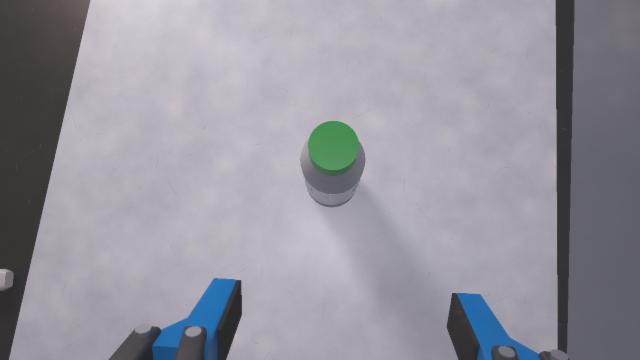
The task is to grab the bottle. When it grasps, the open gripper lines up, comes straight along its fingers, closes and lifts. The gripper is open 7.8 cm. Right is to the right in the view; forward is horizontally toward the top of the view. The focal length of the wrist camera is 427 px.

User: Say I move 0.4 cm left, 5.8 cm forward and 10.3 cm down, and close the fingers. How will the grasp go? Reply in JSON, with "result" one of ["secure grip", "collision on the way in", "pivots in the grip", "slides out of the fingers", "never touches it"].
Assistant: {"result": "slides out of the fingers"}
